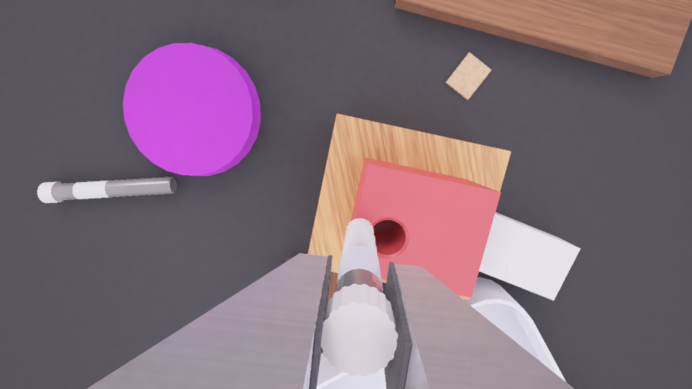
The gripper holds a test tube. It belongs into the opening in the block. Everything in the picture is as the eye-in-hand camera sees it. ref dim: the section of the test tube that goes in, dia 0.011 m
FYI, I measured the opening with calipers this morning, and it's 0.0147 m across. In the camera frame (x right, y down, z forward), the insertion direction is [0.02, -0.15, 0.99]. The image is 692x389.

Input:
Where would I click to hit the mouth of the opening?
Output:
(387, 238)

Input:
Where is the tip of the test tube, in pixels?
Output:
(359, 231)

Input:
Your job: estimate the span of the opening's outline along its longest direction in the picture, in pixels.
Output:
37

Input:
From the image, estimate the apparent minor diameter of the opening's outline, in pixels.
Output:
35

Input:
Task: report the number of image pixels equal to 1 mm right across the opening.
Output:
2.5

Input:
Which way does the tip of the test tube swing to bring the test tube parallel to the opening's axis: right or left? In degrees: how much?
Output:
1° left

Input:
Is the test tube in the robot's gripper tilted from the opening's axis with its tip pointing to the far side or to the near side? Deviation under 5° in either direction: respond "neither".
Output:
neither

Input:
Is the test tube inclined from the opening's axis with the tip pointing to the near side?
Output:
No

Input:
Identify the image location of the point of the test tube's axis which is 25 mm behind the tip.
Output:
(359, 247)

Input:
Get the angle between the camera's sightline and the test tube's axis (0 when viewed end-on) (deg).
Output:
13

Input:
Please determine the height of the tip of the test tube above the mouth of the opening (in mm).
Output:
1.8

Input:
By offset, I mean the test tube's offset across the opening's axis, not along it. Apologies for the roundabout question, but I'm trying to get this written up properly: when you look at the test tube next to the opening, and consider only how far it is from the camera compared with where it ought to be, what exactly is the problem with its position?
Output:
It's too close to the camera

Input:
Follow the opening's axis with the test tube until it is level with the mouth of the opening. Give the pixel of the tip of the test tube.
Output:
(359, 230)

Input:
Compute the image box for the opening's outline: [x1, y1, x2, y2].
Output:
[369, 220, 406, 255]

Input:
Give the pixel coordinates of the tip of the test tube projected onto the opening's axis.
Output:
(388, 239)

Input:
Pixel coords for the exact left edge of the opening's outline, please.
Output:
(370, 242)
